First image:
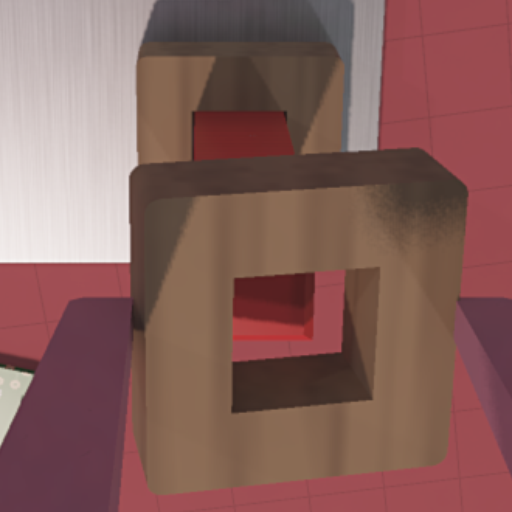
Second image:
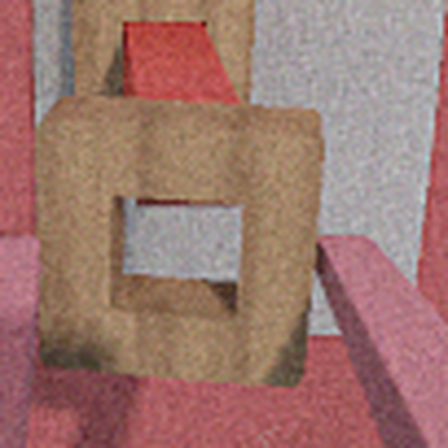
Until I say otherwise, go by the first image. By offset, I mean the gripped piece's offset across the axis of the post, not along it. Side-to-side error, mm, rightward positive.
2.3 mm
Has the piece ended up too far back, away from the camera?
No
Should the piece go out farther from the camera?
Yes
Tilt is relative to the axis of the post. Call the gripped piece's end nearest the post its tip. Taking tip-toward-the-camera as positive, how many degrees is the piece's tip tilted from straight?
2 degrees
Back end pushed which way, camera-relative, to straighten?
Toward the camera.
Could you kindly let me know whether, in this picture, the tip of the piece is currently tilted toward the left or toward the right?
The tip is tilted toward the left.
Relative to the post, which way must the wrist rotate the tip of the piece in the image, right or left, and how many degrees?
Right, 10 degrees
